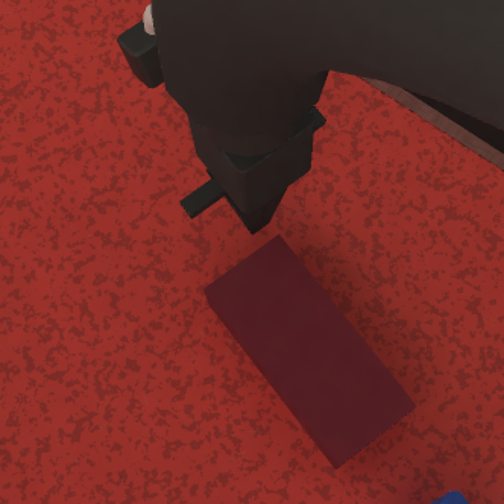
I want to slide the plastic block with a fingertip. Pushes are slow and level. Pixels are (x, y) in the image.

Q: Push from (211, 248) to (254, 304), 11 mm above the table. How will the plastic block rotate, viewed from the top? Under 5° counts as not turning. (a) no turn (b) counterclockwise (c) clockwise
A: a
